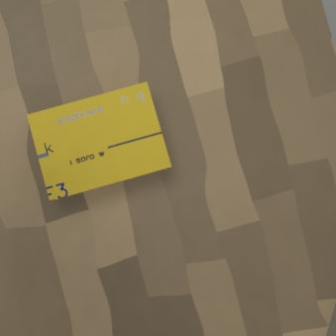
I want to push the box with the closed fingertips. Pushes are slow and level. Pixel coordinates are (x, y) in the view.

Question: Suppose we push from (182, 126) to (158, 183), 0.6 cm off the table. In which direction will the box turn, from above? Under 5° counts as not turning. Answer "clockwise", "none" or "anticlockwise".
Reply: clockwise
